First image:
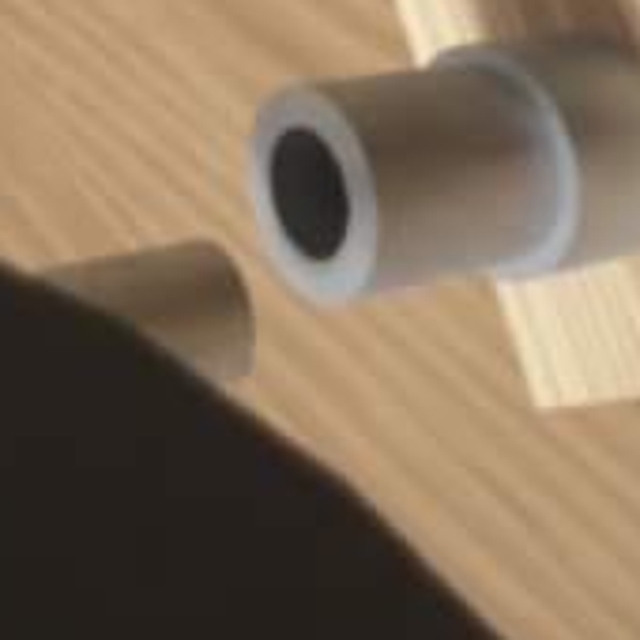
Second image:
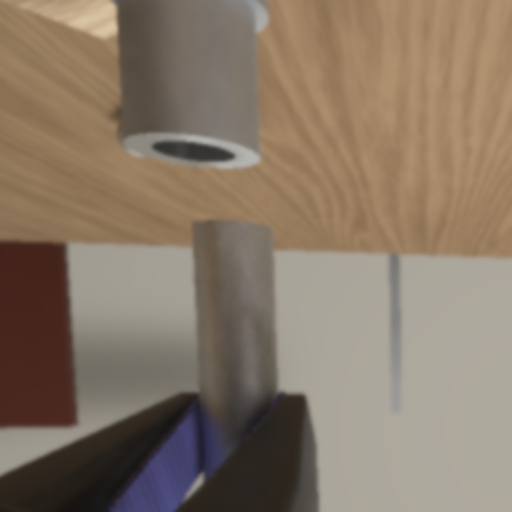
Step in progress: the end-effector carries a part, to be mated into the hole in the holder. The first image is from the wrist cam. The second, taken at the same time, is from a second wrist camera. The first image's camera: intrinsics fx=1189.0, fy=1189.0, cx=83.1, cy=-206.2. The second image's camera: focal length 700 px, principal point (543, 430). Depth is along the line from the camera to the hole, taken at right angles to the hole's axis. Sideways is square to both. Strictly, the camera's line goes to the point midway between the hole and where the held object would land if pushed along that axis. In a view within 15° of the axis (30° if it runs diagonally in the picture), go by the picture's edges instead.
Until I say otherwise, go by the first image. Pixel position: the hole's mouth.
(307, 192)
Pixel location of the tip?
(215, 310)
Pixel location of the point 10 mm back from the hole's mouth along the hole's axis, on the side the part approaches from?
(222, 207)
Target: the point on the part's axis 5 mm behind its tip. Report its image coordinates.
(168, 320)
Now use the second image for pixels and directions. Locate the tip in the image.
(233, 226)
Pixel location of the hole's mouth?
(194, 152)
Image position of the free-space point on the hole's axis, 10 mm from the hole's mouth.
(196, 212)
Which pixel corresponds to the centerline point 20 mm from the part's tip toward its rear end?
(237, 347)
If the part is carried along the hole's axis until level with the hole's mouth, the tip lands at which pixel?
(230, 146)
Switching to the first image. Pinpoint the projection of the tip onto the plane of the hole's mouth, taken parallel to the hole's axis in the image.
(329, 284)
